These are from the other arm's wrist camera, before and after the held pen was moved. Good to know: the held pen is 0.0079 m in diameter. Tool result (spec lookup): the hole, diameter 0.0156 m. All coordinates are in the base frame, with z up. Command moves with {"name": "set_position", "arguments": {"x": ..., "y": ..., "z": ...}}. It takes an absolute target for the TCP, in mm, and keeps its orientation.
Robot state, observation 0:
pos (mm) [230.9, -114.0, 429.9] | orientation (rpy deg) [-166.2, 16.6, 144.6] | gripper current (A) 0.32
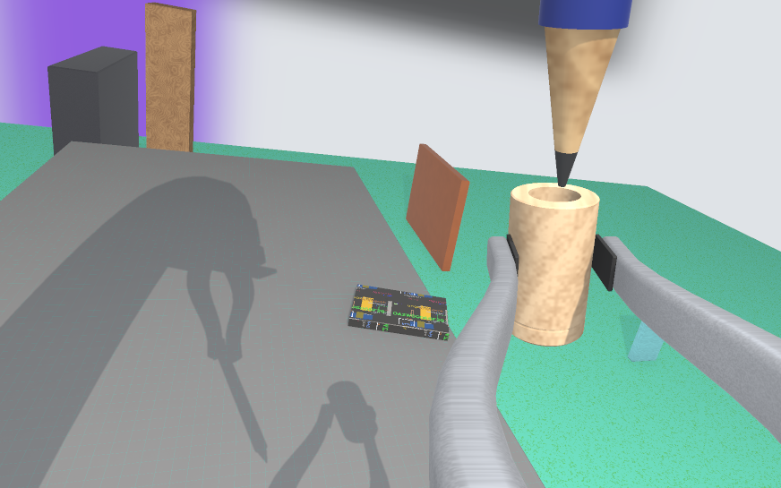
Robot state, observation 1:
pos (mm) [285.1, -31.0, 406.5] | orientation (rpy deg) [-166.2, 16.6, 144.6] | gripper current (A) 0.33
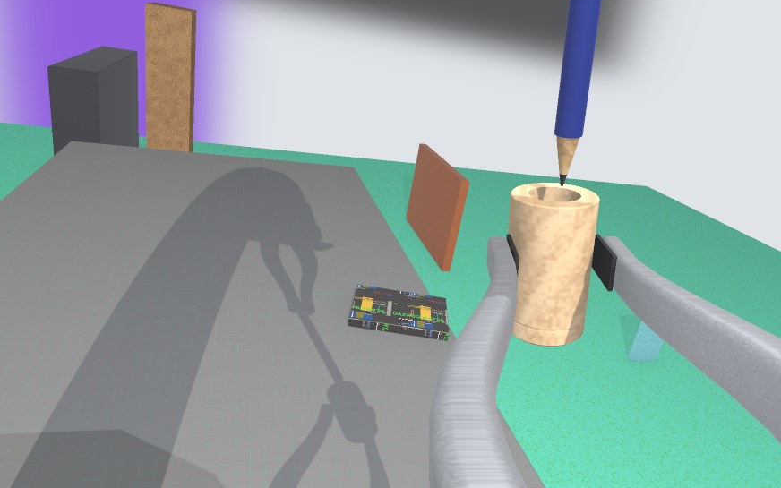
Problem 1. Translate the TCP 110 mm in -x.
{"name": "set_position", "arguments": {"x": 175.1, "y": -31.0, "z": 406.5}}
